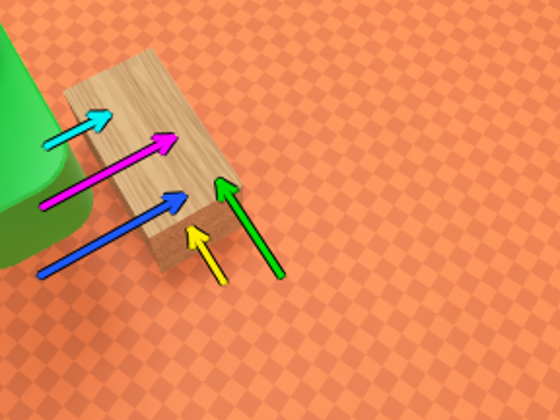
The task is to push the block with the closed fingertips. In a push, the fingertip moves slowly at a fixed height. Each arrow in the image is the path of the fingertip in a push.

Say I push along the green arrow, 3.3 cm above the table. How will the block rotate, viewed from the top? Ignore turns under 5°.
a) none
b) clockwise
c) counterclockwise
c

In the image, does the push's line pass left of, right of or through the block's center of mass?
Right of it

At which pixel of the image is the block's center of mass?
(157, 163)

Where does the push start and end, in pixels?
From (281, 275) to (219, 181)
